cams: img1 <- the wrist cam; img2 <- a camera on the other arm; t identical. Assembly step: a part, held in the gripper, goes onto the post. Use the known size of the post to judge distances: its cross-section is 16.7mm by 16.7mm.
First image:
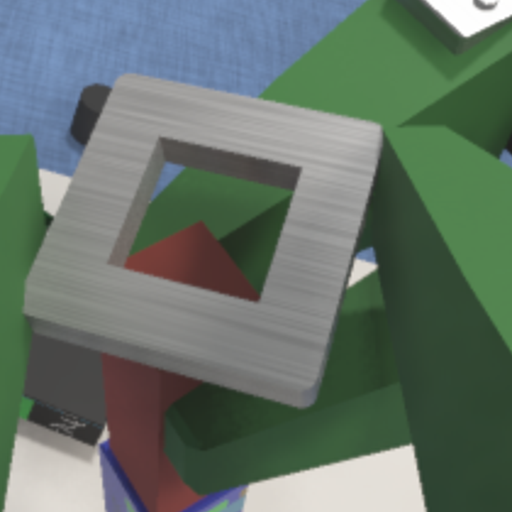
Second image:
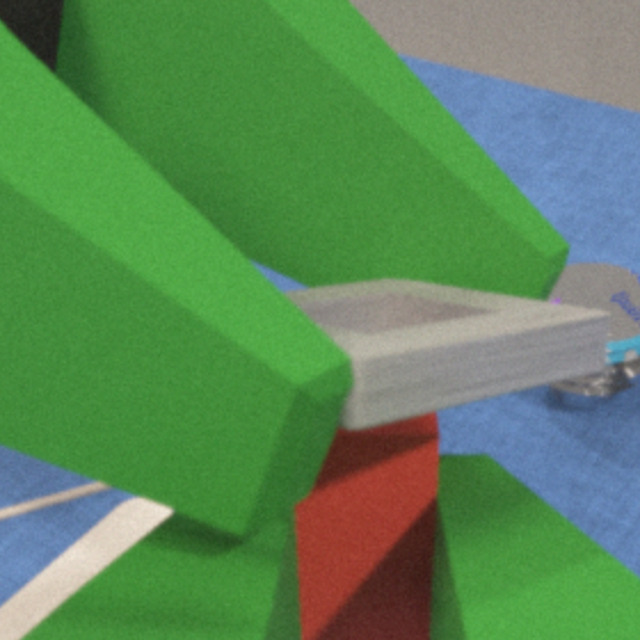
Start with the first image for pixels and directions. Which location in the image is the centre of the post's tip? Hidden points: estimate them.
(182, 292)
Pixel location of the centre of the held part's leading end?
(210, 239)
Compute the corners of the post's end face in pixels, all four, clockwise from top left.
(94, 273), (201, 220), (271, 312), (160, 374)
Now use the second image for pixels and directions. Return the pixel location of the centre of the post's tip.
(365, 402)
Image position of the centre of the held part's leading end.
(378, 365)
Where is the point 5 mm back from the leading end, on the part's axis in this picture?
(378, 320)
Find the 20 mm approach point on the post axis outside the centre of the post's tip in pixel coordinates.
(365, 233)
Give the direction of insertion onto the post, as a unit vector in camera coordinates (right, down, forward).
[0.00, 0.84, 0.55]
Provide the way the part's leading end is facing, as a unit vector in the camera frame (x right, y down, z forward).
[0.01, 0.92, 0.39]
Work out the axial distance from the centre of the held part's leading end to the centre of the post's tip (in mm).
6.8
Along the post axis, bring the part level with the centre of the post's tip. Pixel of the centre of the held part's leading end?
(377, 420)
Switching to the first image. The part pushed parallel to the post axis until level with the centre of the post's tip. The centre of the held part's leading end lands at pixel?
(208, 268)
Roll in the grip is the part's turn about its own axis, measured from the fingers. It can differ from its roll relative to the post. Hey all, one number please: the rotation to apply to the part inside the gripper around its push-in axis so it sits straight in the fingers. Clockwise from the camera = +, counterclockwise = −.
-19.0°
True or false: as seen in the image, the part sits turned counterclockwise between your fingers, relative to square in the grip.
False
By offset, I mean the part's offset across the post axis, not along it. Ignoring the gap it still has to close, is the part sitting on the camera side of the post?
No
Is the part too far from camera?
Yes
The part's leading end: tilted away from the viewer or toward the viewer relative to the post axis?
away
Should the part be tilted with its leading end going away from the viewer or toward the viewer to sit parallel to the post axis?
toward
